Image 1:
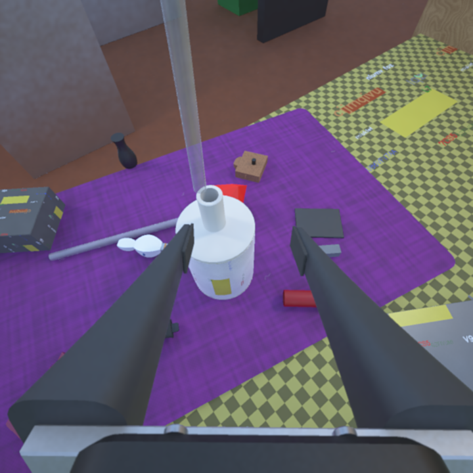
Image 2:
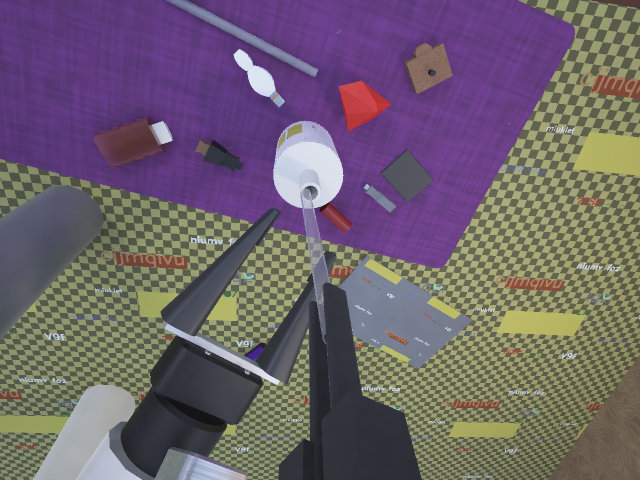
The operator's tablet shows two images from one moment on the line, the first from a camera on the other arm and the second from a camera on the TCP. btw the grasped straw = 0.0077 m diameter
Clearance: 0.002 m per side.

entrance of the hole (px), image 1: [209, 195]
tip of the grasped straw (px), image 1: [200, 188]
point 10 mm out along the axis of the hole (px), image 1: [207, 184]
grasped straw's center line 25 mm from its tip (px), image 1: [195, 156]
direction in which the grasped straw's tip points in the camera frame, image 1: [-0.02, 0.52, 0.86]
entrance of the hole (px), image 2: [310, 193]
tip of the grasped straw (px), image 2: [305, 193]
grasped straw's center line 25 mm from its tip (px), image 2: [308, 208]
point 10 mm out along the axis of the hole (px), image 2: [310, 198]
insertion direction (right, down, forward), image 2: [-0.07, -0.49, 0.87]
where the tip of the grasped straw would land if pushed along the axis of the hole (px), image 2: [305, 189]
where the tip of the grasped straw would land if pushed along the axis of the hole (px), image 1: [201, 196]

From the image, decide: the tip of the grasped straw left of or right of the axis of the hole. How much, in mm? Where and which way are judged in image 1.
4.7 mm left

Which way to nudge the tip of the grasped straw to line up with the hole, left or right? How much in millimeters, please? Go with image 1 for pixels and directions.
4.7 mm right

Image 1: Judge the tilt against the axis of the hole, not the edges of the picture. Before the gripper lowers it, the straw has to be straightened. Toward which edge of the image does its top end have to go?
Left

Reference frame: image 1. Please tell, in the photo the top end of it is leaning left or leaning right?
right

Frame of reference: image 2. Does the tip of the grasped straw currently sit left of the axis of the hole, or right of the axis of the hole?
left

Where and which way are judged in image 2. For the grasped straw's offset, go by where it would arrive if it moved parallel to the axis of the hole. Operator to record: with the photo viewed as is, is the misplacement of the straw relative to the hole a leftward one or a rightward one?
Leftward
